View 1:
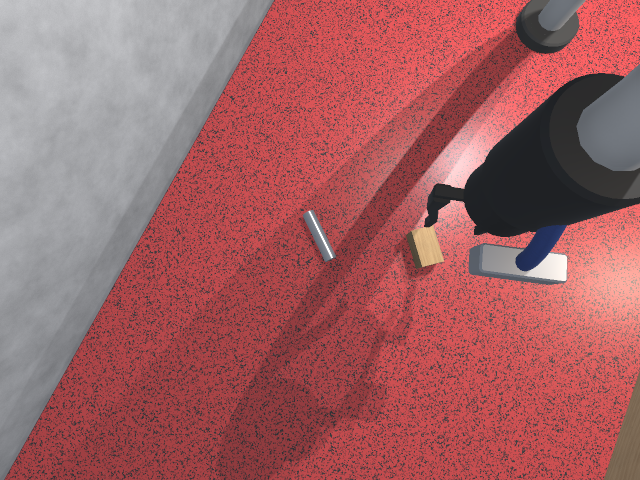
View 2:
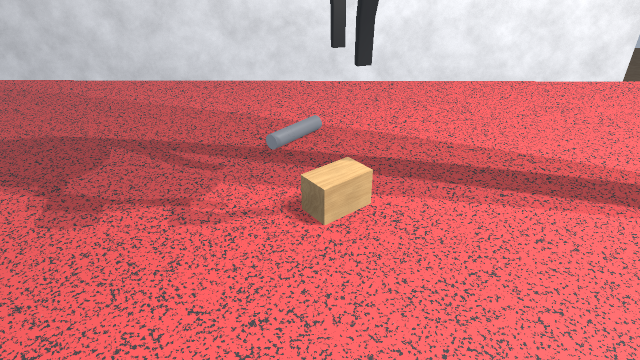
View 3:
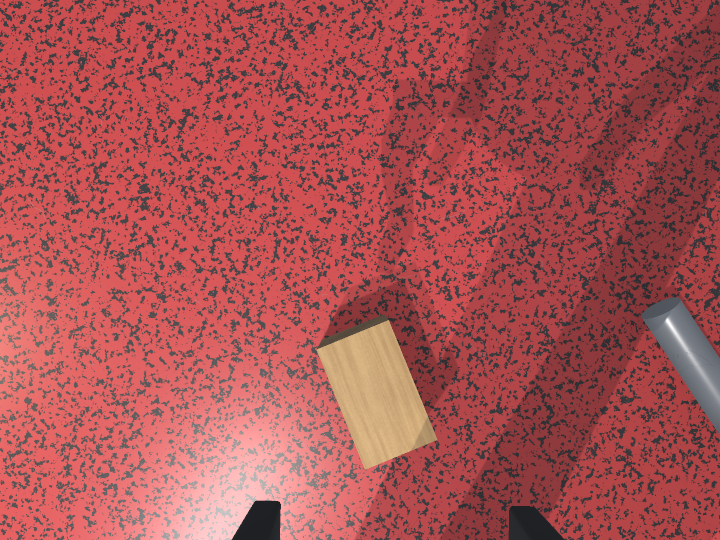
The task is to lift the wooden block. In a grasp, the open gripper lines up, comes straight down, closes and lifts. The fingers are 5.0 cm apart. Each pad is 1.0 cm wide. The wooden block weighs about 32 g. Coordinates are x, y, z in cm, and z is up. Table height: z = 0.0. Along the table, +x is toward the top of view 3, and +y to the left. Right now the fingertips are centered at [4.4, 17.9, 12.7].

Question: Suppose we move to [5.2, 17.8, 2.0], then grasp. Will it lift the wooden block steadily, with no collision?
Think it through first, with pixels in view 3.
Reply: Open fingertips: [318, 388] and [436, 390]
Their height above the table: 2.0 cm
Way in: clear.
The fingers overlap it by 1.3 cm from their tips.
Width at the pads: 3.7 cm
Once gripped, the pads press on it about 20° from head-on.
Weight: about 32 g
Center of mass: [375, 386], 0.1 cm horizontally from the middle of where it's gripped
The pads can hold that.
Answer: Yes
